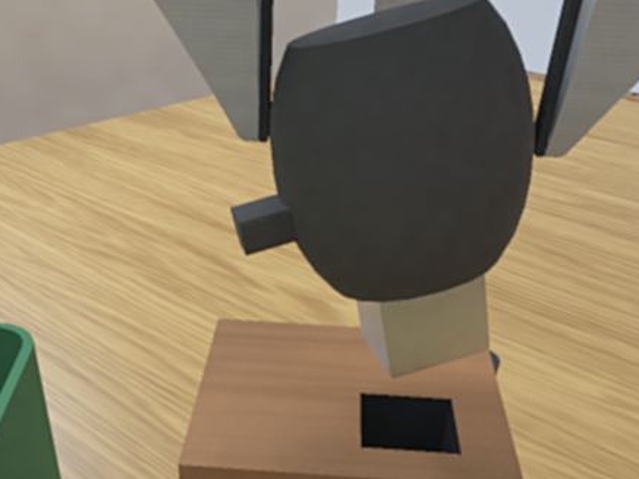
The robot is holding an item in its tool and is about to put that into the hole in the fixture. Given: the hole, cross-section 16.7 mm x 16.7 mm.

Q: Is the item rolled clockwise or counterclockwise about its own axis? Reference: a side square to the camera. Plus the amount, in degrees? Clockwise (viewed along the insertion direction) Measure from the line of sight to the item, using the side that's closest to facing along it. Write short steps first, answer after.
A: Across its tip, its midline runs from (378, 359) to (468, 332)
Square to the camera, that would run from (376, 353) to (471, 338)
So it's rolled about 16° counterclockwise
So: 16 degrees counterclockwise

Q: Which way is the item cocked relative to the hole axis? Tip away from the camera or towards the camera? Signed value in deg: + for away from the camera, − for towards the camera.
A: -2

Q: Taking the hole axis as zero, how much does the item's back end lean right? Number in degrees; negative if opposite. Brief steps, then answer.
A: Tip at (423, 345)
30 mm back along its center line: (400, 158)
If it were straight, that would be at (456, 158)
The difference has a component of 56.3 px left
At about 7.05 px/mm, that's 56.3 / 7.05 = 8.0 mm
Its back end leans asin(8.0 / 30) = 15° that way, so its tip points right
So: -15

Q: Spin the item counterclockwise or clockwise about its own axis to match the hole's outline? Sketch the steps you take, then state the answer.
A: Across its tip, its midline runs from (378, 359) to (468, 332)
Matched to the hole, that would run from (376, 353) to (471, 337)
So it's rolled about 15° counterclockwise
So: Clockwise

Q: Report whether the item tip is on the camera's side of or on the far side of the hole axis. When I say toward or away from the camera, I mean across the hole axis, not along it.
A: Far side

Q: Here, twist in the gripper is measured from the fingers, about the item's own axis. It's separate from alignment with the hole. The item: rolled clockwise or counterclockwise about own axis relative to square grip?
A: Counterclockwise
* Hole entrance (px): (408, 422)
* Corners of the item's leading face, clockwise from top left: (366, 341), (450, 316), (486, 350), (392, 378)
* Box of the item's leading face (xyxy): [366, 316, 486, 378]
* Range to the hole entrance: 13.5 cm
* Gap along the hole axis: 12.3 mm
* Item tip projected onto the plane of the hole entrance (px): (412, 407)
